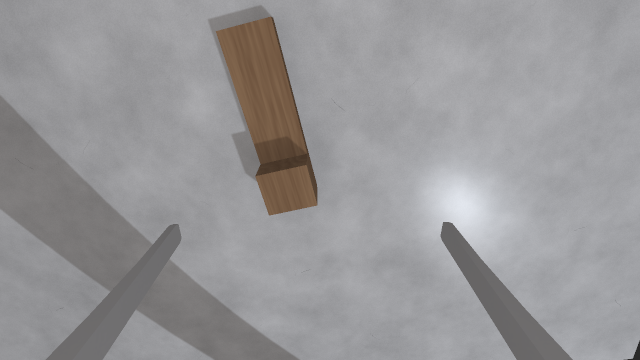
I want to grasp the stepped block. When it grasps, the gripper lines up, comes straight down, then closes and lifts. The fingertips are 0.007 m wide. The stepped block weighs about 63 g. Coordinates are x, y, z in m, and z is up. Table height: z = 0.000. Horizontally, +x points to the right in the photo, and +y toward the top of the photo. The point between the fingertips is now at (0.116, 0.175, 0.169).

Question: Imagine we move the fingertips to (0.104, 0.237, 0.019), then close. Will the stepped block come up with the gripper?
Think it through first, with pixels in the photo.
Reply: Open fingertips: (235, 27) and (357, 27)
Their height above the table: 0.019 m
Way in: clear.
Between the pads: nothing. They close 0.006 m short of it.
Answer: No
